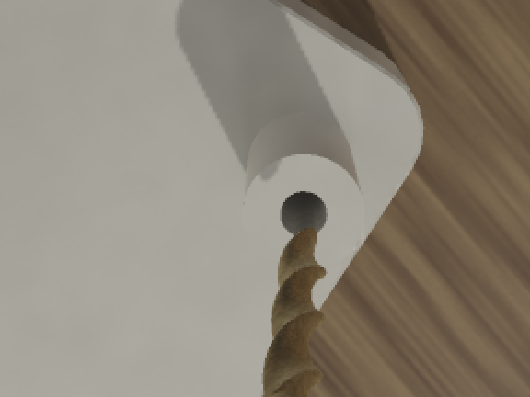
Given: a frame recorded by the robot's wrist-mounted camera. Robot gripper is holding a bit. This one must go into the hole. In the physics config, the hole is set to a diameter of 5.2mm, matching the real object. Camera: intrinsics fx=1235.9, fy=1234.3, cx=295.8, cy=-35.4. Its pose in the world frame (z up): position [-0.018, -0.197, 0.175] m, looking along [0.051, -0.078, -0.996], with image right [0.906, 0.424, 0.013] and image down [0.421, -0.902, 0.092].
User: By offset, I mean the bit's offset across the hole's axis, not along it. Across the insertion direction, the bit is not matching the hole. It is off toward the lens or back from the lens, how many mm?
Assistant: Back from the lens, 1 mm.
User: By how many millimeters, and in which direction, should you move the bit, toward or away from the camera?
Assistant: 1 mm toward the camera
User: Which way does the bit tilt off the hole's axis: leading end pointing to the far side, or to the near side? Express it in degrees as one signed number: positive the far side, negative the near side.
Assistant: 0
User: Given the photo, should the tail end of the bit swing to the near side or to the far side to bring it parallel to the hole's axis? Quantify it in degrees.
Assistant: 0°
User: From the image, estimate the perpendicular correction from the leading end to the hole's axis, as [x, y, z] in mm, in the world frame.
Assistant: [-0.3, 1.0, 0.0]
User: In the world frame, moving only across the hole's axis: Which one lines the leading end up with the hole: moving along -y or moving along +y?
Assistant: +y
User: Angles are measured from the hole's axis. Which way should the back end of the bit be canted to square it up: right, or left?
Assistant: It should be canted right.
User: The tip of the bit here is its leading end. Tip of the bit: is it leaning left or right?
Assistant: Right.
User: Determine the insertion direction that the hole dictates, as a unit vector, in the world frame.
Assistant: [0.00, 0.00, -1.00]
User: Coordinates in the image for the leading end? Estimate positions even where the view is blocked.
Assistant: (304, 247)
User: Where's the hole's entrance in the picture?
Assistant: (303, 214)
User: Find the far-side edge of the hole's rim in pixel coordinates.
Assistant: (305, 237)
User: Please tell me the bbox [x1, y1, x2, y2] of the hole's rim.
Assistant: [280, 191, 327, 237]
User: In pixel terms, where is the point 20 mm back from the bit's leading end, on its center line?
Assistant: (297, 319)
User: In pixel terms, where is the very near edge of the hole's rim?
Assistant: (302, 191)
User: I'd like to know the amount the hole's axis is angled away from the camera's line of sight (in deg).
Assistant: 17
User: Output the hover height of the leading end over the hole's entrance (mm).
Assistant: 9
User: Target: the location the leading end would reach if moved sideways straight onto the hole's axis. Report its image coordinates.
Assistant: (305, 238)
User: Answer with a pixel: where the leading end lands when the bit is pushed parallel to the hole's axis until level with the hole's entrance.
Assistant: (302, 223)
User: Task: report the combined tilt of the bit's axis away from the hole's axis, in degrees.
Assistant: 3
